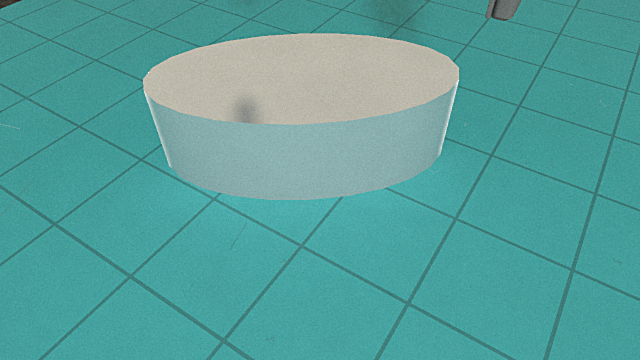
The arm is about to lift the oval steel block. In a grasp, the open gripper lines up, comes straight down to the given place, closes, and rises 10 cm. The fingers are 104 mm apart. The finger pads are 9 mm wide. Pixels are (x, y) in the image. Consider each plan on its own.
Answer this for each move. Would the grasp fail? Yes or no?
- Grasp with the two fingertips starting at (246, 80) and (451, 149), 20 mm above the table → Yes
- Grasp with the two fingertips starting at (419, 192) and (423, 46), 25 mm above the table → Yes
